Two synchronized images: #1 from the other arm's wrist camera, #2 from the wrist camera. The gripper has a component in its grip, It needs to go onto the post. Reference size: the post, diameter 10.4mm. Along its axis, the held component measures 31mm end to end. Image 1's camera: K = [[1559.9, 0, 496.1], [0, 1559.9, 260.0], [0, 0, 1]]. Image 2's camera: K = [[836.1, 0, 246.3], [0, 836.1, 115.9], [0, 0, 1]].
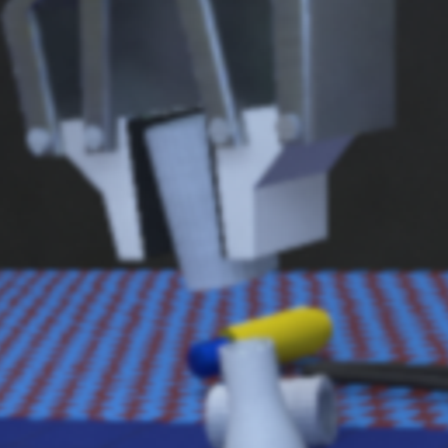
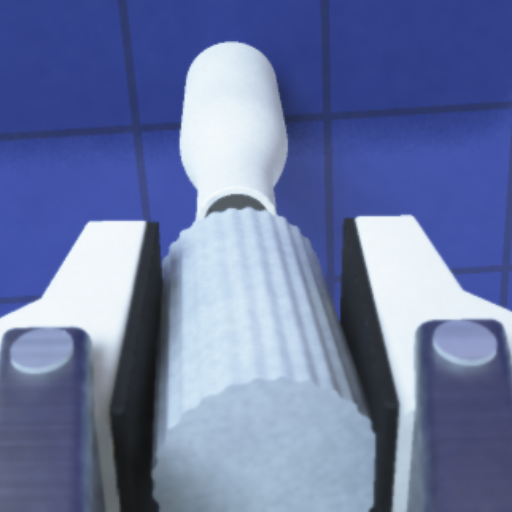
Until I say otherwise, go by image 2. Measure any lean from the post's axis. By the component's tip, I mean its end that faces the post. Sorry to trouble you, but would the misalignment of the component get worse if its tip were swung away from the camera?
Yes
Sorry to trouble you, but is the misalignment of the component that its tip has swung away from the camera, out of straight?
Yes
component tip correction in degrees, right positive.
3
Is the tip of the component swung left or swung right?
It's swung left.
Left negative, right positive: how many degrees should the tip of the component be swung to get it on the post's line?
3°
